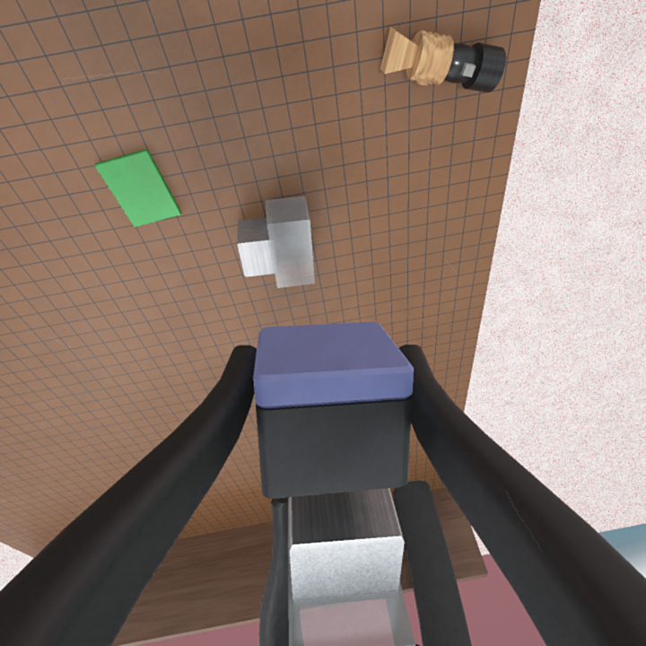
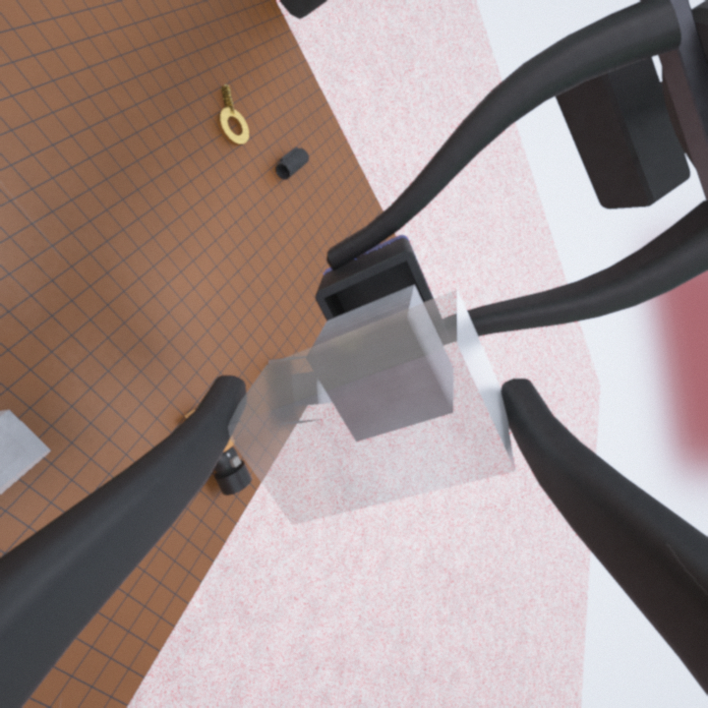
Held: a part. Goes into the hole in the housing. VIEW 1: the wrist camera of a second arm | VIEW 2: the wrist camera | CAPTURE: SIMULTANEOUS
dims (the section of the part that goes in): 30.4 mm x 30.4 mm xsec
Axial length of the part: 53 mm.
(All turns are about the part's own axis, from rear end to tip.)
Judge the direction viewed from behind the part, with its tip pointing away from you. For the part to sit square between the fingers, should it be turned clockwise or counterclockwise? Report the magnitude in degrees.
Clockwise, 27°
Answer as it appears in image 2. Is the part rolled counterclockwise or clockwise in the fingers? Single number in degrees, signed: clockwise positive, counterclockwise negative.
-27
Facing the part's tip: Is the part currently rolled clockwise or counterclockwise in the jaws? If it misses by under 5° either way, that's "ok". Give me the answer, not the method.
Clockwise
